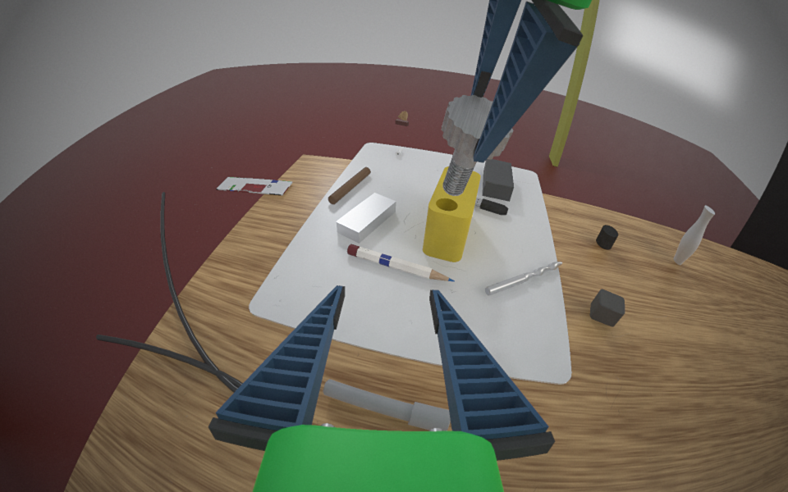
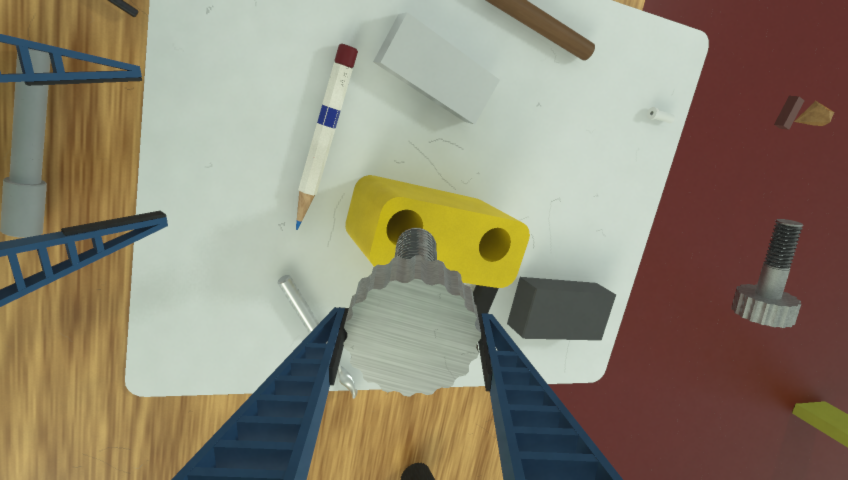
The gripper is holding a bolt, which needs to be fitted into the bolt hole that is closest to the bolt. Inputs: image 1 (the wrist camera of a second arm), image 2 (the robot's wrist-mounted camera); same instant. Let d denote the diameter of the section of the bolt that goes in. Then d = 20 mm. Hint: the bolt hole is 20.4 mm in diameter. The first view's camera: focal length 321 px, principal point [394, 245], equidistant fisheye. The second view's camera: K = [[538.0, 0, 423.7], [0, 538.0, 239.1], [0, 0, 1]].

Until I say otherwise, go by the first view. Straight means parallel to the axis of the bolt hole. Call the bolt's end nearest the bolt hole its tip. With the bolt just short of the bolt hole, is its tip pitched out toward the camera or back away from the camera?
Back away from the camera
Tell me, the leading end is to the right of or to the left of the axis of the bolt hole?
right
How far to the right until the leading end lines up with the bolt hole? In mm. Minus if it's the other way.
-3.0
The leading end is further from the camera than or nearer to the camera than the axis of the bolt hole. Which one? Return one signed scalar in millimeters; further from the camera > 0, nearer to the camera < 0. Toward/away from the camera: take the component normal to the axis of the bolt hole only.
-0.2
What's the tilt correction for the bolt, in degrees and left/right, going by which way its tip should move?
7° right
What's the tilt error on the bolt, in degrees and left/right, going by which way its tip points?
7° left
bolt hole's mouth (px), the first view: [446, 204]
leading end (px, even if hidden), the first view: [453, 187]
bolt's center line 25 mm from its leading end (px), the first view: [460, 169]
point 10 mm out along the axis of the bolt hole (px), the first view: [448, 195]
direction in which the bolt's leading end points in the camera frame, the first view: [-0.09, 0.44, 0.89]
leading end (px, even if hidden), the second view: [416, 245]
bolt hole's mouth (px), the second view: [405, 228]
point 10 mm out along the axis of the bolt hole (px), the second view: [411, 234]
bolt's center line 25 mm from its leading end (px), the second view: [415, 267]
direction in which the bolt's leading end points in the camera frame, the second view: [0.00, -0.38, 0.92]
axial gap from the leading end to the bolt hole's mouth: 19.0 mm
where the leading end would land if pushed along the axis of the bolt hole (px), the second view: [403, 233]
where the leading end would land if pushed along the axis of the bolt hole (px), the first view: [450, 205]
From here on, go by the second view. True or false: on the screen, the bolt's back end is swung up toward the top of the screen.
False
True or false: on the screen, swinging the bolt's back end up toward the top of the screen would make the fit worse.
False
